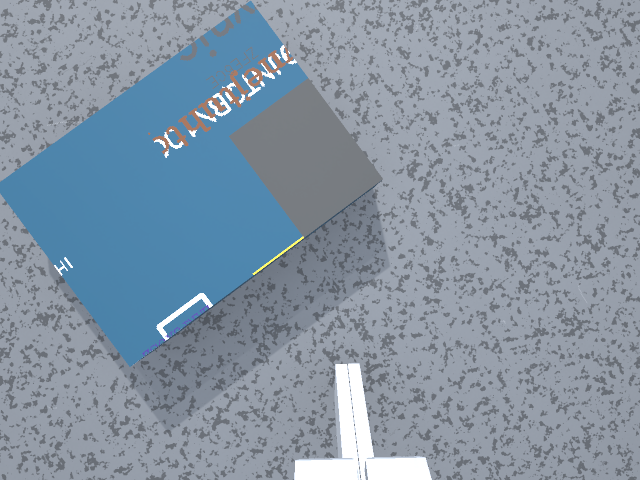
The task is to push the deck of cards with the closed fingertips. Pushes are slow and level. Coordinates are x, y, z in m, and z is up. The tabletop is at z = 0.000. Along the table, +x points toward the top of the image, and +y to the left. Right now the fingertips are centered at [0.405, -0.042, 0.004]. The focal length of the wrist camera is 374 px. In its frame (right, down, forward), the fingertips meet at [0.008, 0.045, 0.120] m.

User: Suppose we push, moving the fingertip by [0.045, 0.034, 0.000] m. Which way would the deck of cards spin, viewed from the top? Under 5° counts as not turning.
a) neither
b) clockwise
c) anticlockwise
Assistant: a

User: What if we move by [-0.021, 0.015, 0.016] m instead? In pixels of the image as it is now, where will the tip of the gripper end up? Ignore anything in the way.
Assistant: [295, 479]
